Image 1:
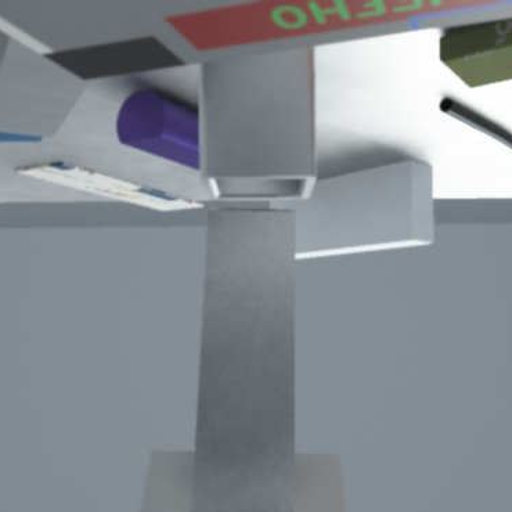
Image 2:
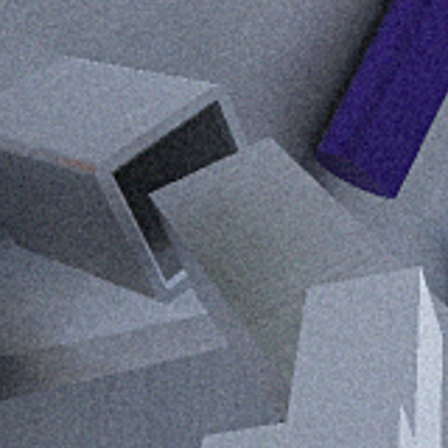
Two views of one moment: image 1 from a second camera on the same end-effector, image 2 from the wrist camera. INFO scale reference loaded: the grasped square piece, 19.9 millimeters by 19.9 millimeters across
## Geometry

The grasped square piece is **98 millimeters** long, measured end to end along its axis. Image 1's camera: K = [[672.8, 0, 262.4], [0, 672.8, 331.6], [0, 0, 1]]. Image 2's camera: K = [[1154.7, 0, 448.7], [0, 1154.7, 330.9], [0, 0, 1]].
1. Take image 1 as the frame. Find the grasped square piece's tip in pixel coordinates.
[252, 227]

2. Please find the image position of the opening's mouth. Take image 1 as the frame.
[258, 188]

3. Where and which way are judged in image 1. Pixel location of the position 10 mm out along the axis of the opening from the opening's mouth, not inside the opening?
[258, 229]

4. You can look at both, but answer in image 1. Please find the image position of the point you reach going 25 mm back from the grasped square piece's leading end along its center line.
[249, 323]

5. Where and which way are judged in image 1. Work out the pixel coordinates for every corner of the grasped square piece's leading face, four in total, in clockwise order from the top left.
[214, 208], [289, 209], [287, 245], [218, 244]

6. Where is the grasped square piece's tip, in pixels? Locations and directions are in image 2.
[230, 216]

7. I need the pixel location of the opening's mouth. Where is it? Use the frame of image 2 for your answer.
[192, 195]

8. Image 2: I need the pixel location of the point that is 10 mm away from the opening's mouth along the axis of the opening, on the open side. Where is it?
[231, 206]

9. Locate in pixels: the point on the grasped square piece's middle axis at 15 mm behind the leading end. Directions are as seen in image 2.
[264, 257]

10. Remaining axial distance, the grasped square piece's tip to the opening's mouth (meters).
0.010 m

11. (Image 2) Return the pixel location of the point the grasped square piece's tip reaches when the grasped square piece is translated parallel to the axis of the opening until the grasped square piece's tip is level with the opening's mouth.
[192, 205]

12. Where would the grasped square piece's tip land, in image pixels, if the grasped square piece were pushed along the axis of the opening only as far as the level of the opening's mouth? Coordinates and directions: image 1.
[252, 188]

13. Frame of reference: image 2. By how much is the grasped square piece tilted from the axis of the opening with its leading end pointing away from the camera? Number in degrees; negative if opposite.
+14

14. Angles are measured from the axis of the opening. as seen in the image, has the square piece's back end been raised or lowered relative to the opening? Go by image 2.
it's been lowered.

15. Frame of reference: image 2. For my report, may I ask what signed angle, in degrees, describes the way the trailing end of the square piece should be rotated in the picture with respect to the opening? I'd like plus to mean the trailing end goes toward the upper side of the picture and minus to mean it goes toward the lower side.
+16°

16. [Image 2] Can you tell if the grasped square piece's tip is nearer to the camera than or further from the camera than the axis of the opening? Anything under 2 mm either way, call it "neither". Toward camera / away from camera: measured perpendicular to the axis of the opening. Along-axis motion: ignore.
neither

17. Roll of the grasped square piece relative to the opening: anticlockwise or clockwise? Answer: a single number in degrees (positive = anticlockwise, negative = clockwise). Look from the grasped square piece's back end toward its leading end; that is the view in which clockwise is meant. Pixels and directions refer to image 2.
0

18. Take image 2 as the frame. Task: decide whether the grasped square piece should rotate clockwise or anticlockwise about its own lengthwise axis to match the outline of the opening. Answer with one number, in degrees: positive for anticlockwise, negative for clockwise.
0

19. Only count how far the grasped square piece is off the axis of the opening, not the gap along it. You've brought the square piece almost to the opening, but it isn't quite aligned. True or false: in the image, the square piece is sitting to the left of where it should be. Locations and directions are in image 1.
True
